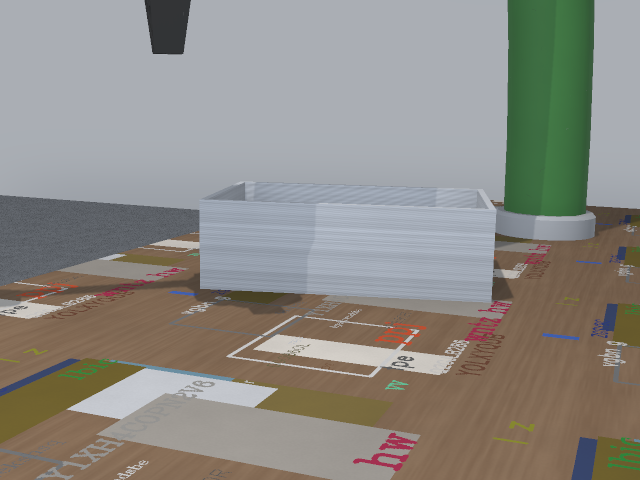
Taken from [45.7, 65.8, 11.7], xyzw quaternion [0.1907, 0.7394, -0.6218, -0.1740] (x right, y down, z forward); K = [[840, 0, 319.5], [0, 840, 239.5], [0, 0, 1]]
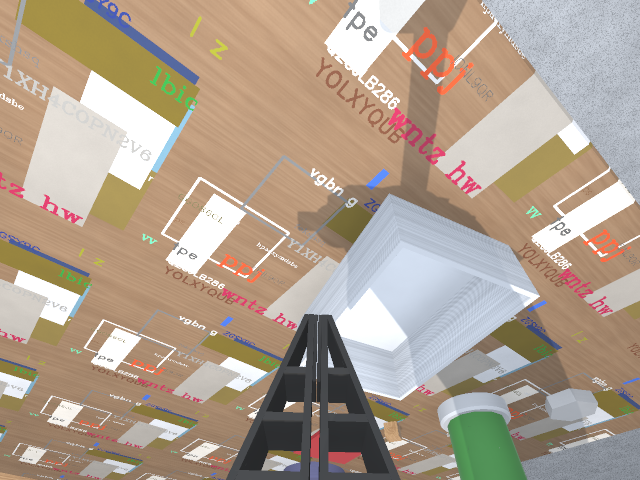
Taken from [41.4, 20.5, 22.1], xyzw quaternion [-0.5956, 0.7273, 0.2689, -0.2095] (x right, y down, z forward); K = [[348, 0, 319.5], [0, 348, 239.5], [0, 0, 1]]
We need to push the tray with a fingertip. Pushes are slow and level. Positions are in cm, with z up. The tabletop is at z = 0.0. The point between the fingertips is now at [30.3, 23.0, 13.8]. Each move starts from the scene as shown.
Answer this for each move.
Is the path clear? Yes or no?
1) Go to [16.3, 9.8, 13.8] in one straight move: Yes
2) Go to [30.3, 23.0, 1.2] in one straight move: Yes
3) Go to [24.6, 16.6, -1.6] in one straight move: No
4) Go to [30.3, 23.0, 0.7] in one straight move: Yes
